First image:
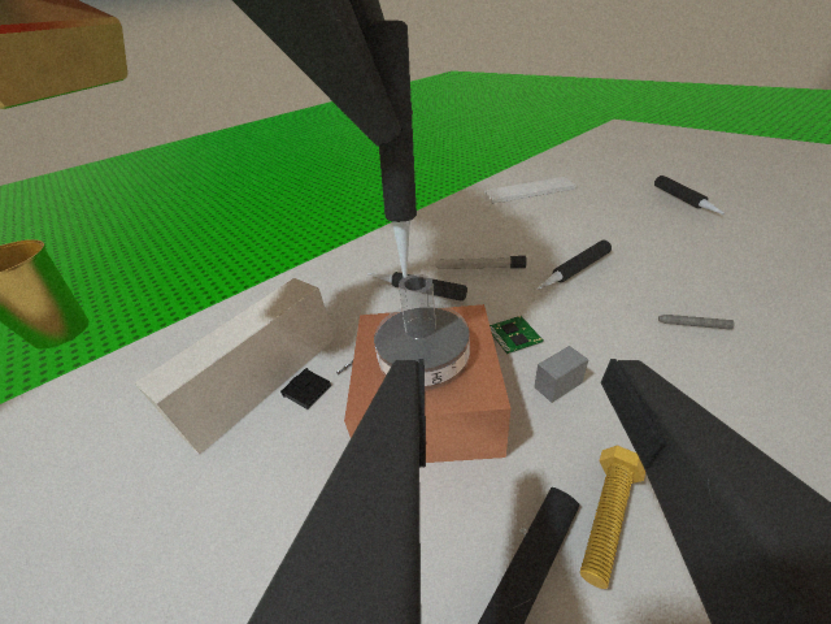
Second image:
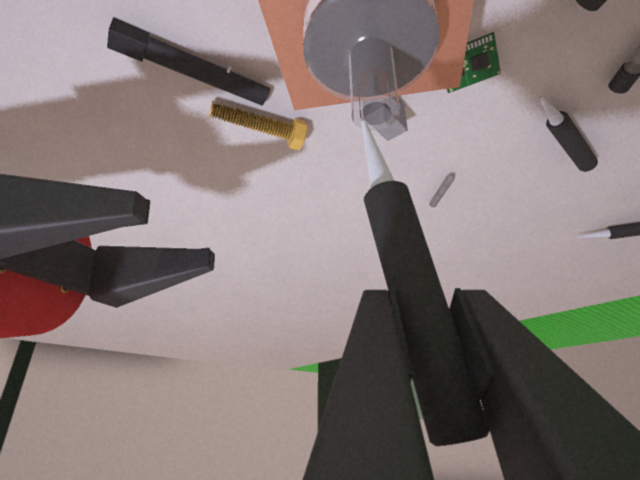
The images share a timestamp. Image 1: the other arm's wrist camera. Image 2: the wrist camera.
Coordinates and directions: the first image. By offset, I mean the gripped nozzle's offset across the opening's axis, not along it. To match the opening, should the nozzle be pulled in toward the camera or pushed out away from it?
Pushed out
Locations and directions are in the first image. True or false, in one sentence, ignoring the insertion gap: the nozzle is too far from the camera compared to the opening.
False, it is not too far from the camera.
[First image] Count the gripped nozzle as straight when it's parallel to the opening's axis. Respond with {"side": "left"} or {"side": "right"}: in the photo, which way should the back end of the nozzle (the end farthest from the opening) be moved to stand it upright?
{"side": "left"}
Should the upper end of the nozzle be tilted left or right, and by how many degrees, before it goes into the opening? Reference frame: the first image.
Left, 3.4 degrees
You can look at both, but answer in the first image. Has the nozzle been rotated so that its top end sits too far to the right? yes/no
yes
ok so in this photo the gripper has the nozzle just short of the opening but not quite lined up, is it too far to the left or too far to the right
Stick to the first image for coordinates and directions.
too far to the left
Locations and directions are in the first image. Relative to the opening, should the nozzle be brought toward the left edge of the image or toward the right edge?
It should be brought toward the right edge.
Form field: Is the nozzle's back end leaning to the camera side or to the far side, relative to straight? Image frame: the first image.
The back end leans 9.9° to the far side.
